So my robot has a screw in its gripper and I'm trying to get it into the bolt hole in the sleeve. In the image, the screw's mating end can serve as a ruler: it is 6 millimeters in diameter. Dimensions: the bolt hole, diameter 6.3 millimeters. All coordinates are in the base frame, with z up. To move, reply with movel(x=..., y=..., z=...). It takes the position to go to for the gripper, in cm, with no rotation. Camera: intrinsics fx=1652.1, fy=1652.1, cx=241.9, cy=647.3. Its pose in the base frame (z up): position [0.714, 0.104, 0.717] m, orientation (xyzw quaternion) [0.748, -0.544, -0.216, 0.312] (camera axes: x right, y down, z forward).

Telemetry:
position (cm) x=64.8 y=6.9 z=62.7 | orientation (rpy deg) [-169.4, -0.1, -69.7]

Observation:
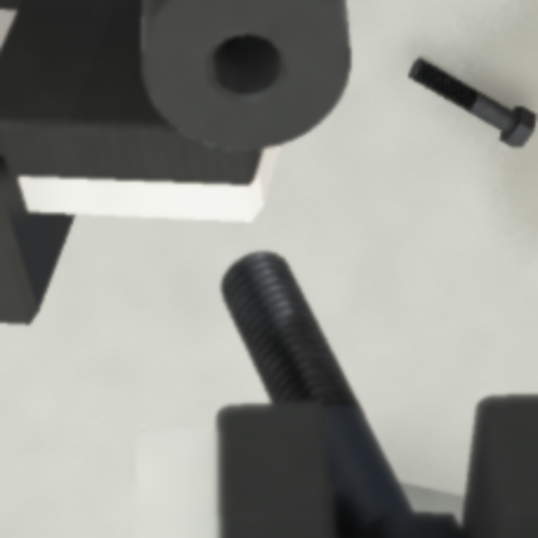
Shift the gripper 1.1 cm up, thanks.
movel(x=64.8, y=6.9, z=63.8)
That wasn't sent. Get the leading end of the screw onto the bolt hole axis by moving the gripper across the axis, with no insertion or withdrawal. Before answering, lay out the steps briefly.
Now at x=64.8 y=6.9 z=62.7
Move by x=0.1 y=0.1 z=0.0
x: 64.8 + 0.1 = 64.9
y: 6.9 + 0.1 = 7.0
z: 62.7 + 0.0 = 62.7
=> movel(x=64.9, y=7.0, z=62.7)
